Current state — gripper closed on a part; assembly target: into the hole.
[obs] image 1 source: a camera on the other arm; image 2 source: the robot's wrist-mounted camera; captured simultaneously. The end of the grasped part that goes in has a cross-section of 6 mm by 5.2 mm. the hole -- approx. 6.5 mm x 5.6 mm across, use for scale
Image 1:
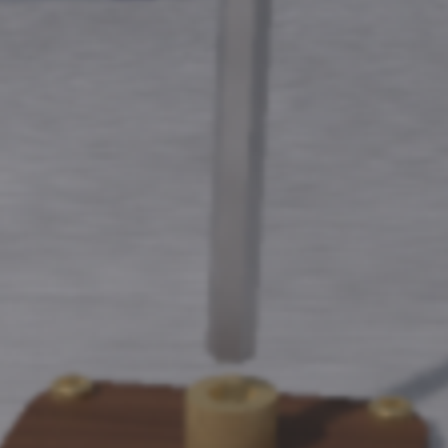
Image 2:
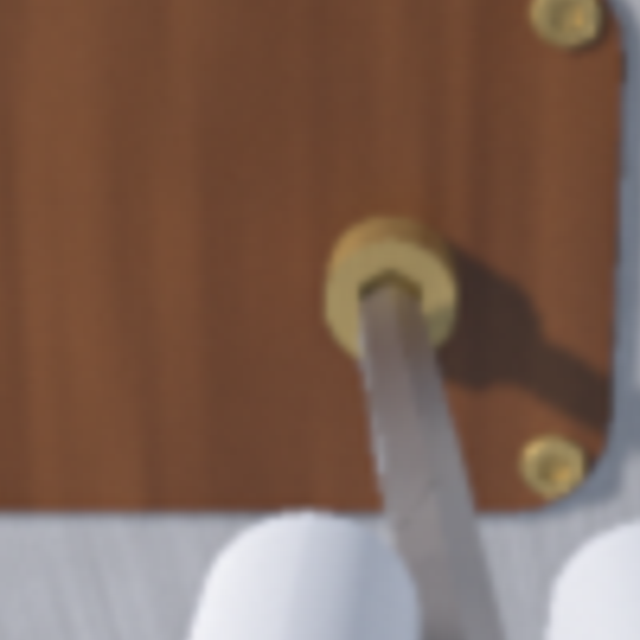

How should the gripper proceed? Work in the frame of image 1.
Tilt the part's tail end 4° to the near side, pivoting on its tip. Then push it straight in.
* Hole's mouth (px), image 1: (231, 392)
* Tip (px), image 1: (230, 356)
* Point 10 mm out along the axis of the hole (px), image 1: (233, 313)
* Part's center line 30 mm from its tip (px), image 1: (241, 96)
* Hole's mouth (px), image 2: (390, 303)
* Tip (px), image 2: (389, 317)
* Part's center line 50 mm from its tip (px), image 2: (439, 565)
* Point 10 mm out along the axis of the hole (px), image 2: (388, 340)
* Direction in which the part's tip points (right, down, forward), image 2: [-0.09, -0.42, 0.91]
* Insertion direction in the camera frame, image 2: [-0.01, -0.41, 0.91]
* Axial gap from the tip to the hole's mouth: 4.6 mm
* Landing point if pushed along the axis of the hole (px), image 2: (389, 301)
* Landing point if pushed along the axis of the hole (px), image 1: (230, 392)
